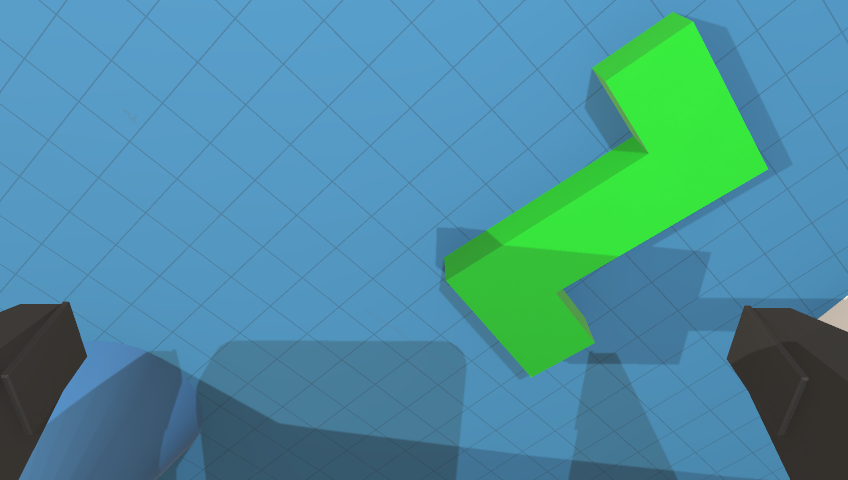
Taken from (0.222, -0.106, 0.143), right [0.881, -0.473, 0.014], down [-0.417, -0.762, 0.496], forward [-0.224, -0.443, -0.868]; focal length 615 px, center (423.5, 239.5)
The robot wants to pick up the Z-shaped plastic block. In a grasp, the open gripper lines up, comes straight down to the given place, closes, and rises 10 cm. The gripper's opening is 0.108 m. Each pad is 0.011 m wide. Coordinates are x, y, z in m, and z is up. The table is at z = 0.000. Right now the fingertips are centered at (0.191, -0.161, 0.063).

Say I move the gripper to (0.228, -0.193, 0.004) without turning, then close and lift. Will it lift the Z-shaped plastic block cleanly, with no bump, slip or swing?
Yes.
